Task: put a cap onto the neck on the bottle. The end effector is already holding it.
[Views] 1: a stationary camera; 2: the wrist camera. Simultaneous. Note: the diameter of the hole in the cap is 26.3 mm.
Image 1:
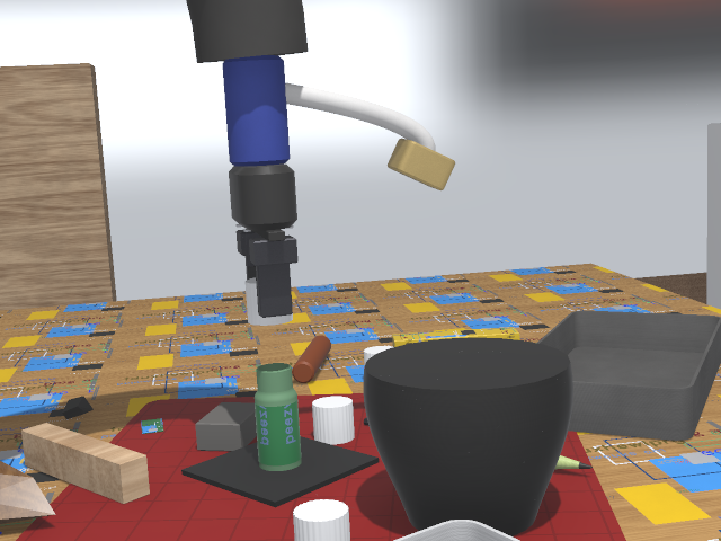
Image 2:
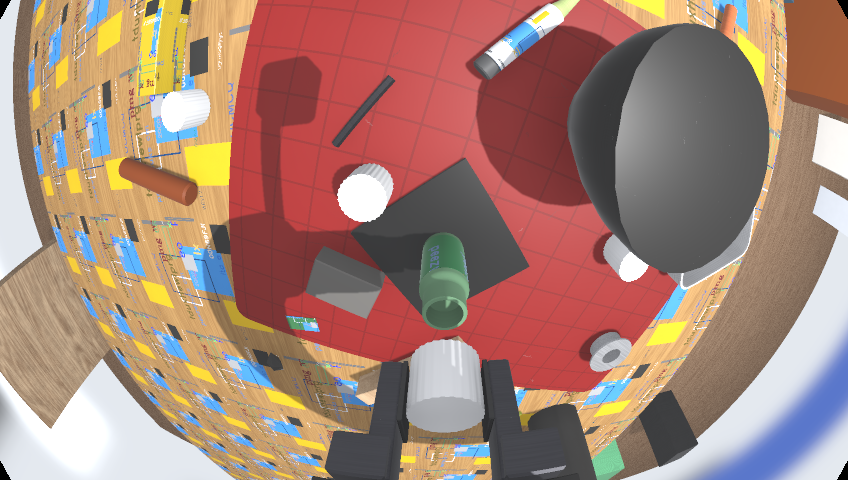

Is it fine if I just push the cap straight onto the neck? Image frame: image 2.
Yes. It's lined up and straight, so guide it straight on.
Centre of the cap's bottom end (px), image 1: (270, 320)
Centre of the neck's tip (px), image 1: (273, 367)
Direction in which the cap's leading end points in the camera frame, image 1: [0.05, 0.99, 0.16]
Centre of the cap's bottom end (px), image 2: (445, 362)
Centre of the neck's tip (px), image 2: (444, 314)
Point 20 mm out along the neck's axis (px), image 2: (445, 341)
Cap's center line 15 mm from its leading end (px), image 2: (445, 388)
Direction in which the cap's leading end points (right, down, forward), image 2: [0.04, -0.46, 0.89]
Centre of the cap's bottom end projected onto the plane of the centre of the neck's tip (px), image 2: (444, 314)
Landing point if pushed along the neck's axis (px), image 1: (273, 367)
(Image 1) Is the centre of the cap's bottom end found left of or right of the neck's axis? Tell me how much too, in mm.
0 mm
